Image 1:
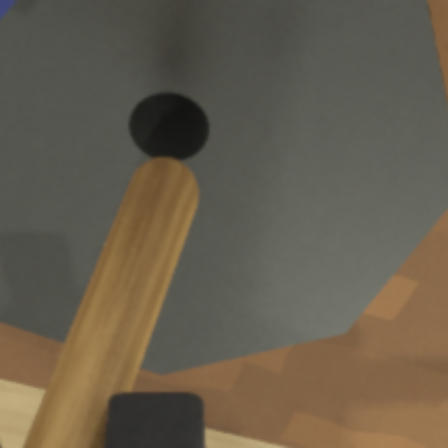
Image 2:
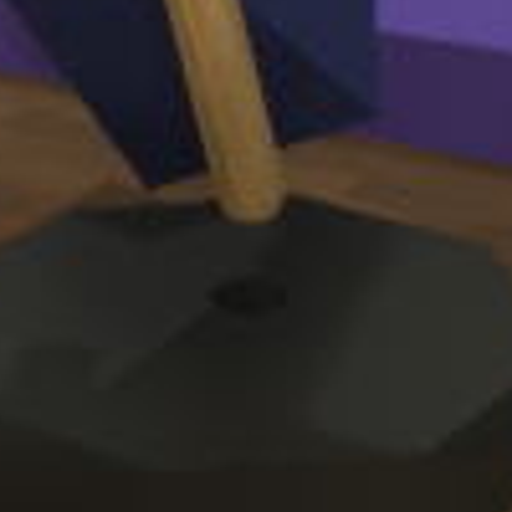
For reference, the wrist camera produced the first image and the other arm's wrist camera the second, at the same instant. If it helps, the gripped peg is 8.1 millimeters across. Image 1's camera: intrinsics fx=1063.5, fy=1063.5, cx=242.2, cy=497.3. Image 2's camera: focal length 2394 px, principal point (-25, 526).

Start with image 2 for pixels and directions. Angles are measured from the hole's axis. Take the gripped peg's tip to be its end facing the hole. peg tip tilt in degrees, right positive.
14.0
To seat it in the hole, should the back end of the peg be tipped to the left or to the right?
right
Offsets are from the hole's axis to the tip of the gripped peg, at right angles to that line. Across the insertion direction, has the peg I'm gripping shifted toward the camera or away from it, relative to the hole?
It has shifted away from the camera.
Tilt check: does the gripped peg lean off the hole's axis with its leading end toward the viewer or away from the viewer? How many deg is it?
Away, 3.8°
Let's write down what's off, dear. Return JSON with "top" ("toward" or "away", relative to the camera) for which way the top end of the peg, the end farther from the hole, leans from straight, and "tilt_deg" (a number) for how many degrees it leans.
{"top": "toward", "tilt_deg": 3.8}
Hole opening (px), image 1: (169, 128)
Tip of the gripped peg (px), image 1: (172, 170)
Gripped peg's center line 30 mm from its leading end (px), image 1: (96, 370)
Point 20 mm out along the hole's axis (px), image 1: (162, 237)
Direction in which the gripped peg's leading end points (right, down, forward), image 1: [0.23, -0.84, 0.48]
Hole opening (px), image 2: (248, 296)
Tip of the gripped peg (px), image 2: (258, 219)
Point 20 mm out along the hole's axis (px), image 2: (251, 144)
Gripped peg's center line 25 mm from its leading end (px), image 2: (210, 33)
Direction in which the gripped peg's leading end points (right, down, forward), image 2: [0.29, 0.80, 0.52]
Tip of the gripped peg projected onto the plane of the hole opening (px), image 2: (256, 292)
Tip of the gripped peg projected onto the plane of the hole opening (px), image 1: (175, 119)
